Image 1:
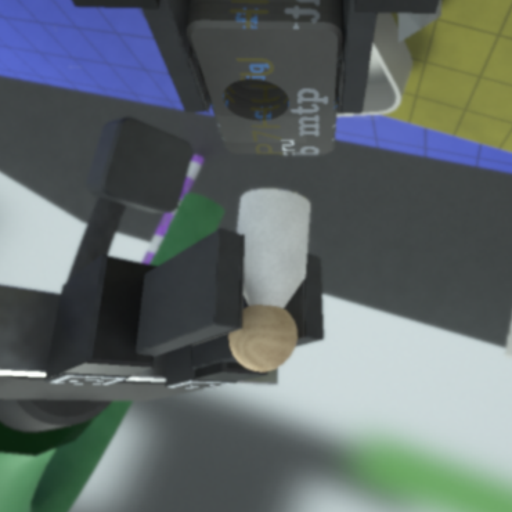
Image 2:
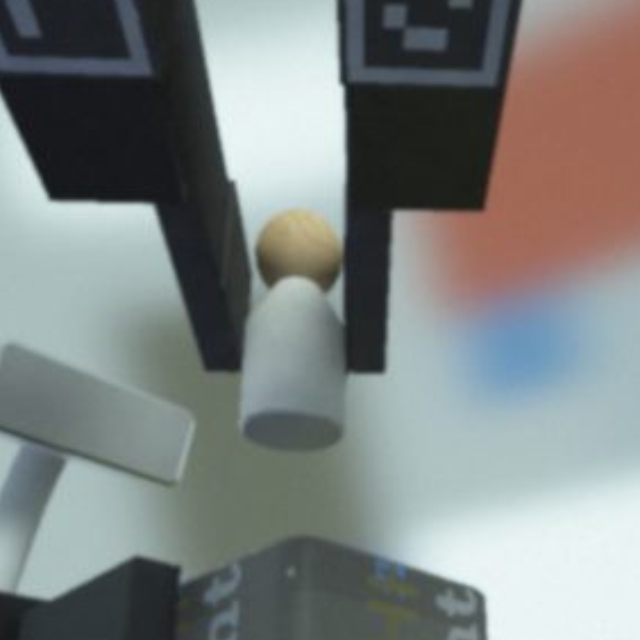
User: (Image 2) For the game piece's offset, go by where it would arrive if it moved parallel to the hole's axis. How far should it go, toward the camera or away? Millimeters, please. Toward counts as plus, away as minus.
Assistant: +3.6 mm
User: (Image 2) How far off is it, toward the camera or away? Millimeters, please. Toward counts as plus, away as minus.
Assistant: -3.6 mm
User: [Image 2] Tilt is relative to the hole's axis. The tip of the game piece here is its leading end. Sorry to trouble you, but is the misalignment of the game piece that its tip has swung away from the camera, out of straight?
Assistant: Yes
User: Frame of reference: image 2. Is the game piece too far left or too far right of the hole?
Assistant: right
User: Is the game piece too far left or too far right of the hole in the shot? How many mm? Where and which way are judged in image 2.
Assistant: Right, 5.1 mm
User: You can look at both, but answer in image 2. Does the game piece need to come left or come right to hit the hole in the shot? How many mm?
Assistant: Left, 5.1 mm
